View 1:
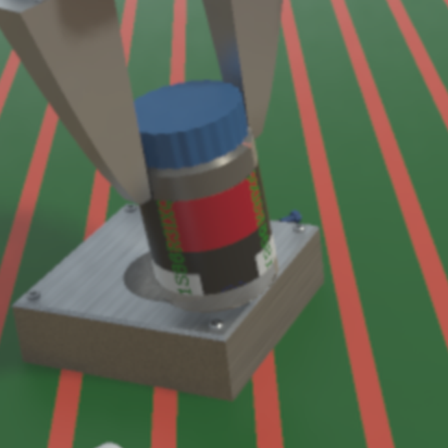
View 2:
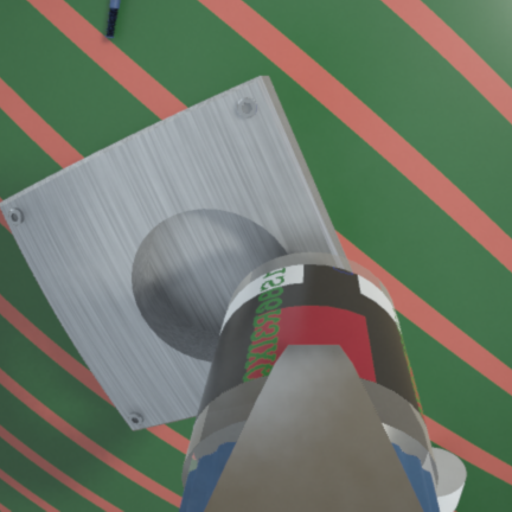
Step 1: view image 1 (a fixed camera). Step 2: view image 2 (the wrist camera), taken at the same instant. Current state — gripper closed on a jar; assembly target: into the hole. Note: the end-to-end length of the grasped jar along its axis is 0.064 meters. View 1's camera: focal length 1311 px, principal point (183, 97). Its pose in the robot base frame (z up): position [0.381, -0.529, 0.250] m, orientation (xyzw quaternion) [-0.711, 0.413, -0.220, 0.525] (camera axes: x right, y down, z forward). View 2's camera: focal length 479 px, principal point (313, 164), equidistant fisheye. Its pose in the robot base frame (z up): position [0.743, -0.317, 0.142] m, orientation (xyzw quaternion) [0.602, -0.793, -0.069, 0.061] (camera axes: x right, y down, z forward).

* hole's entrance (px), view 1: (185, 270)
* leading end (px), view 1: (219, 281)
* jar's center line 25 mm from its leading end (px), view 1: (205, 215)
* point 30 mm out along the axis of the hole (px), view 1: (174, 192)
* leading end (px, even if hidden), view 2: (311, 322)
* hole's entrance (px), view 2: (212, 291)
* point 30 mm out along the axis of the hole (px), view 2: (185, 356)
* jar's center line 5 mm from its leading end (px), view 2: (311, 334)
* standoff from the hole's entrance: 6 mm
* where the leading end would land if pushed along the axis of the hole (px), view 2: (311, 310)
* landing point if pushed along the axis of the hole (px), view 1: (221, 298)
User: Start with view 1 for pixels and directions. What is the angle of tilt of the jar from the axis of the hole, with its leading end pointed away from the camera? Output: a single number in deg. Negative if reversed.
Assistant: 2
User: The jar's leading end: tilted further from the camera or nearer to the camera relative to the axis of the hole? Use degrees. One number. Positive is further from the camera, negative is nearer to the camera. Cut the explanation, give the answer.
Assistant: 2
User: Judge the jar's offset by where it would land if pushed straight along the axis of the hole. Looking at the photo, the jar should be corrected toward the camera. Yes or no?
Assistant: No
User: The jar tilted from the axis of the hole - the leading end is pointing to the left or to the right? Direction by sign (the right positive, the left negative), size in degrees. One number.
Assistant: 4
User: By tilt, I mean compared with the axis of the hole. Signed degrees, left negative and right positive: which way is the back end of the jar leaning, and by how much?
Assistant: -4°
